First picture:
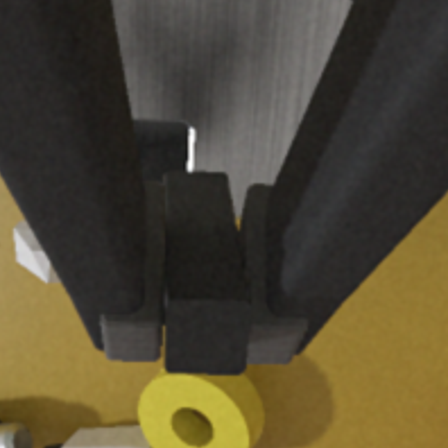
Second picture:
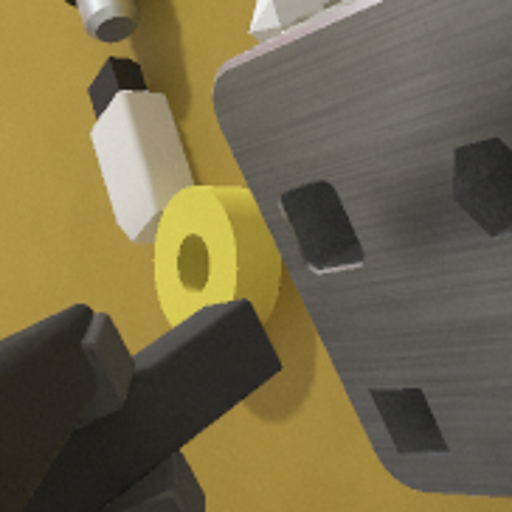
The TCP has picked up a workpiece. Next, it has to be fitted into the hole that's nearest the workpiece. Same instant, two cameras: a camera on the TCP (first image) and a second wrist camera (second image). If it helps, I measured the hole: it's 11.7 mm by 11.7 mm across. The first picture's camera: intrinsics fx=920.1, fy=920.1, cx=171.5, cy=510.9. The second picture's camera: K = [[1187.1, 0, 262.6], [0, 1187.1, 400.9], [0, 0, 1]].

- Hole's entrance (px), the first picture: (156, 156)
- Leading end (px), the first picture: (194, 203)
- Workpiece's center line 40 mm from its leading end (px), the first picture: (205, 323)
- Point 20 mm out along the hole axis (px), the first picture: (155, 206)
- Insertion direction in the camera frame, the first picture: [-0.01, -0.68, 0.73]
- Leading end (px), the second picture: (241, 338)
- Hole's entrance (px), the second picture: (319, 228)
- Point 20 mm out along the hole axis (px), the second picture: (211, 299)
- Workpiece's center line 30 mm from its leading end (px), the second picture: (63, 469)
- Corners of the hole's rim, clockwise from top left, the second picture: (274, 195), (329, 180), (366, 262), (311, 272)
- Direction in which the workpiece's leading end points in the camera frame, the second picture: [0.65, -0.52, 0.55]
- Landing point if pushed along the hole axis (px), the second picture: (339, 270)
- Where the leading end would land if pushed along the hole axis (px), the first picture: (192, 157)
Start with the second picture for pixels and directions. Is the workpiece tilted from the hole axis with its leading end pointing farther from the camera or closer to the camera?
Farther
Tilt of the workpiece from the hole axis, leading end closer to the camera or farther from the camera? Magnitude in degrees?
Farther, 3°
